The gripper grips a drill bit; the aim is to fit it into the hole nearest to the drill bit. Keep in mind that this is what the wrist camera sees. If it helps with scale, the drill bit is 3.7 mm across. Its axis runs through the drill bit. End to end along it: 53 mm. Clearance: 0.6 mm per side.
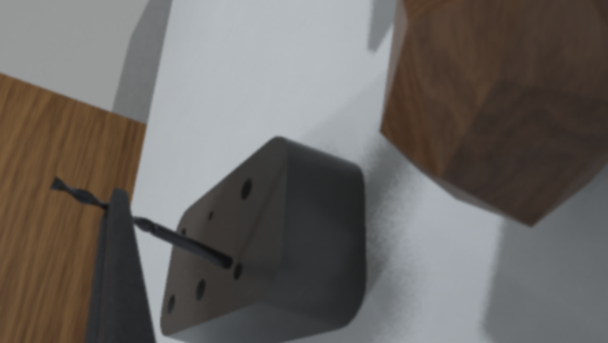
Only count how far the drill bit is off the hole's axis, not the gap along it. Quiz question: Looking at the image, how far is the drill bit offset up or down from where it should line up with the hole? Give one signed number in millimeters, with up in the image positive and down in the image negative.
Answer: +1.2 mm
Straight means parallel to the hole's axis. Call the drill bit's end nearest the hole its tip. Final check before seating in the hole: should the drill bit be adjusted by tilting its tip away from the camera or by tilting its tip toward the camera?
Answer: It should be adjusted by tilting its tip 3° toward the camera.
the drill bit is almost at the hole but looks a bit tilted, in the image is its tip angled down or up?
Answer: its tip is angled down.
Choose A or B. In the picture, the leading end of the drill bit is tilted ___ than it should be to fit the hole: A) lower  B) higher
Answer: A
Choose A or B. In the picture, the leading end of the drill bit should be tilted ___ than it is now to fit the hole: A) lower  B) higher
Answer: B
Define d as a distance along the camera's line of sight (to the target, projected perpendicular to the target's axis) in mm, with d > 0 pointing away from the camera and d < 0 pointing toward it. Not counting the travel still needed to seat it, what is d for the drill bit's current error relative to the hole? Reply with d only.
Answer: 2.2
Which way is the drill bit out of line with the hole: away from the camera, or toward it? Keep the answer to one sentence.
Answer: It is out of line away from the camera.
